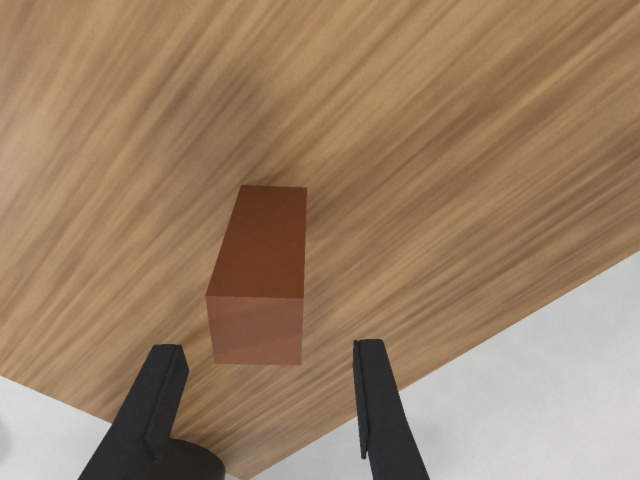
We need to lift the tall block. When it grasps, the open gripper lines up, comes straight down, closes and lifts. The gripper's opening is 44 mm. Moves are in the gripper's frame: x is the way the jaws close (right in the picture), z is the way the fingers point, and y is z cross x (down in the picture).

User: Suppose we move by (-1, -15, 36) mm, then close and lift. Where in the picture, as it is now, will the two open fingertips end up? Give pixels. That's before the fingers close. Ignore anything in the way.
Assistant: (202, 233) and (342, 230)

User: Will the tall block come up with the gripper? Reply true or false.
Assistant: true
